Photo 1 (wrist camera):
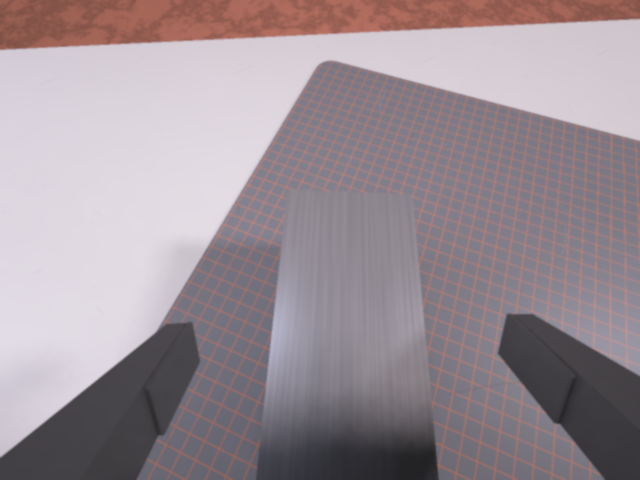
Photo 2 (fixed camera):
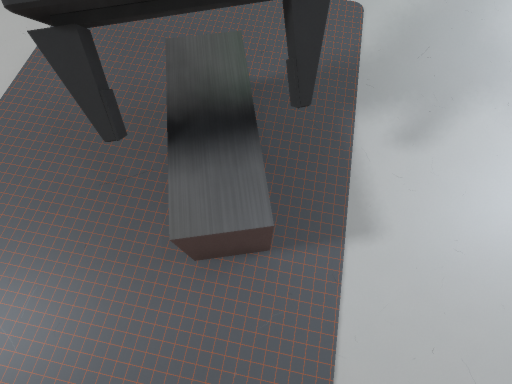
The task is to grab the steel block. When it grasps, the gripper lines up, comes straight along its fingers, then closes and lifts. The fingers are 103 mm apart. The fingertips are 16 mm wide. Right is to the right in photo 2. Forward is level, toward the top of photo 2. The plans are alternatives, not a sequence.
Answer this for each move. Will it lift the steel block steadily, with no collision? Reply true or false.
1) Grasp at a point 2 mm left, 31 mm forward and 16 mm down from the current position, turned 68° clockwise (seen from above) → false
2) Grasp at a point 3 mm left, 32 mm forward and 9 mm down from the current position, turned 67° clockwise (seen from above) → false
